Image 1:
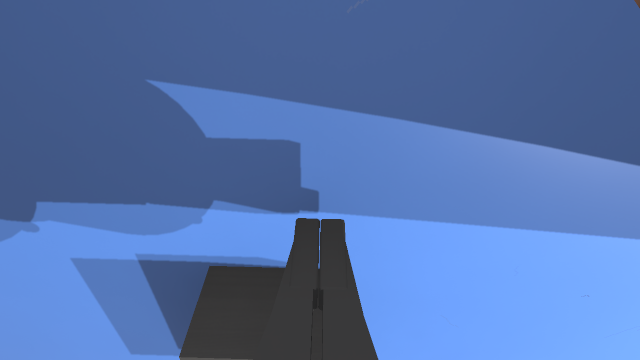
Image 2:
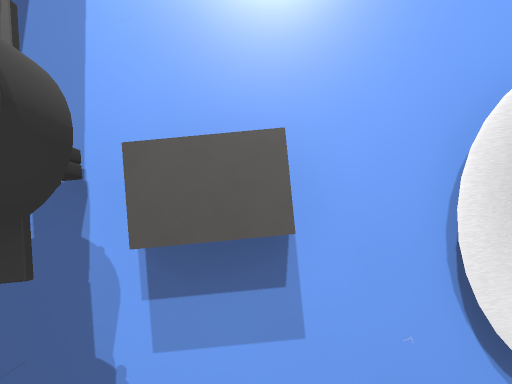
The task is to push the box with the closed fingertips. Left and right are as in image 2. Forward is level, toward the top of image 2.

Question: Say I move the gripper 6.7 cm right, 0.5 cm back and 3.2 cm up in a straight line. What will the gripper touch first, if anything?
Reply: The box
